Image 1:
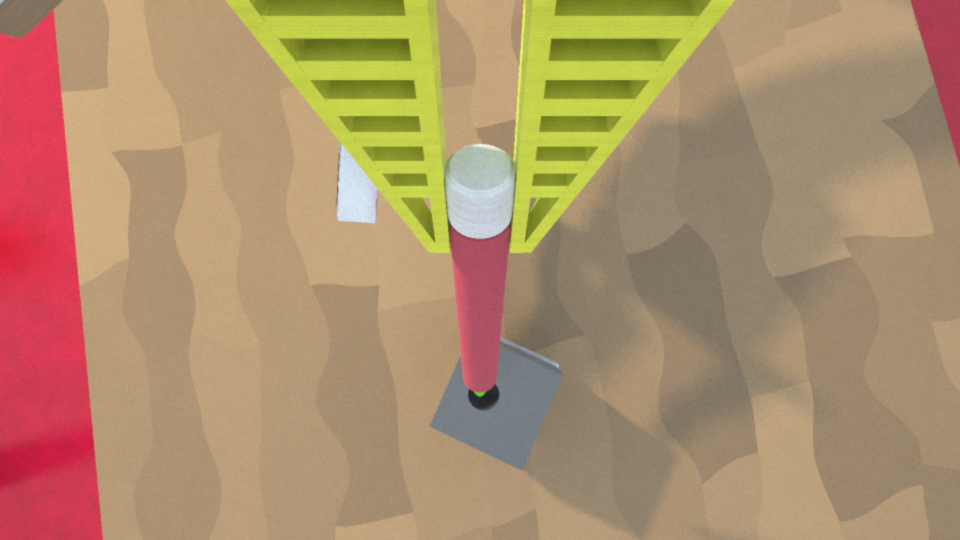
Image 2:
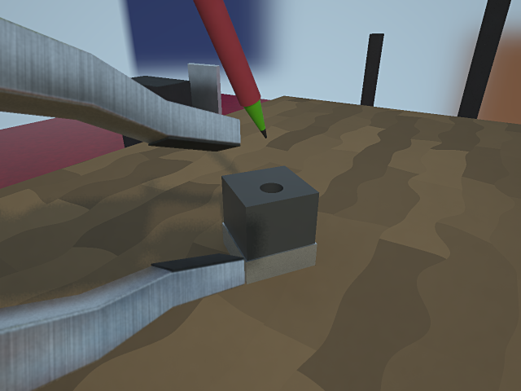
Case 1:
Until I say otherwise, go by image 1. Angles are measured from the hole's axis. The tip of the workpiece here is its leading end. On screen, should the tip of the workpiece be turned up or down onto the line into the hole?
up

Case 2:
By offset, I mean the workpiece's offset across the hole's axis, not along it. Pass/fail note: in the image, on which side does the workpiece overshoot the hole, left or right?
Right

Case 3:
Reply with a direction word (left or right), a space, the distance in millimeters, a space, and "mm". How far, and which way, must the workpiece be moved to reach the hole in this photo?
left 1 mm

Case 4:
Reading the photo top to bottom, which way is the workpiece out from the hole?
Toward the top

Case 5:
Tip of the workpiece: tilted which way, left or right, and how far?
3.7° to the left
